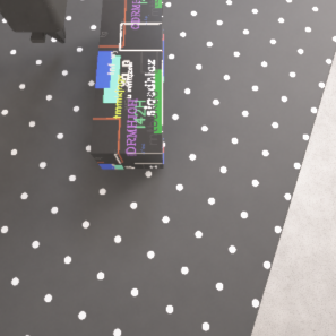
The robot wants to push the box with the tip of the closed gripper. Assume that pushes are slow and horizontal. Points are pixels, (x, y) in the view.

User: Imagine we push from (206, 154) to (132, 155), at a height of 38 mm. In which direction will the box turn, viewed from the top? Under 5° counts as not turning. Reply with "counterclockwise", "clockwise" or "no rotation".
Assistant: clockwise
